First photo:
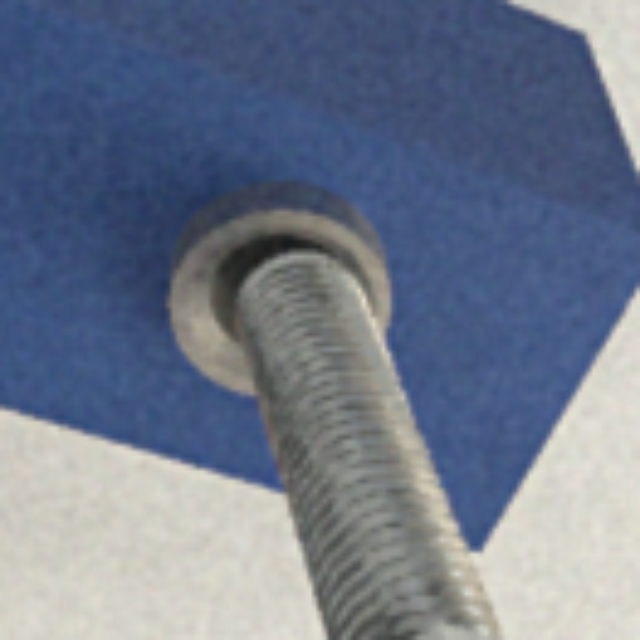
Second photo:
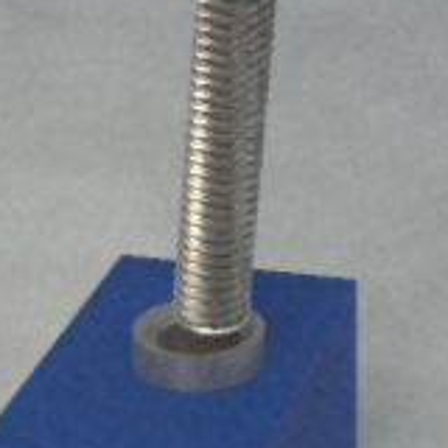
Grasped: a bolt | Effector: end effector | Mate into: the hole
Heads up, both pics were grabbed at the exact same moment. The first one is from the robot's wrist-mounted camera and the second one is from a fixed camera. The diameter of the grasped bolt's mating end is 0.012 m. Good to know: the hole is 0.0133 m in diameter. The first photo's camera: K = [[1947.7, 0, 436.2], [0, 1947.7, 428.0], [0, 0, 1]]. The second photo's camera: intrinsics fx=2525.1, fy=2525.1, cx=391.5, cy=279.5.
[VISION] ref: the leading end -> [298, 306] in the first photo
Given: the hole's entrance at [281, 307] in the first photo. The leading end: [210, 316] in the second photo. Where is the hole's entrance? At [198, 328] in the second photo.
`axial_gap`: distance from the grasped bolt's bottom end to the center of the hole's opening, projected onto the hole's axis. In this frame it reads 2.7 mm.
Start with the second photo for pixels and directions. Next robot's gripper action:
Tilt the bolt's back end 5° left and 6° away from the camera, pivoting on its leading end. Move the bolt 1.9 mm left and 1.3 mm away from the camera. Then guide it straight in.
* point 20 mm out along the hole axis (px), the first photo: [288, 433]
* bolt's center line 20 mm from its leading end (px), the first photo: [336, 416]
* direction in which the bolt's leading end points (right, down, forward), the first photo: [-0.22, -0.51, 0.83]
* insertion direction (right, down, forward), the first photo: [-0.10, -0.58, 0.81]
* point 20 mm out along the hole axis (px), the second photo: [194, 210]
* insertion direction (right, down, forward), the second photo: [-0.01, 0.90, 0.44]
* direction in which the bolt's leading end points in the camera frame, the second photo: [-0.11, 0.84, 0.53]
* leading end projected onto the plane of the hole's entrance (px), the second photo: [210, 331]
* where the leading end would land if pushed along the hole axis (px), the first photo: [297, 291]
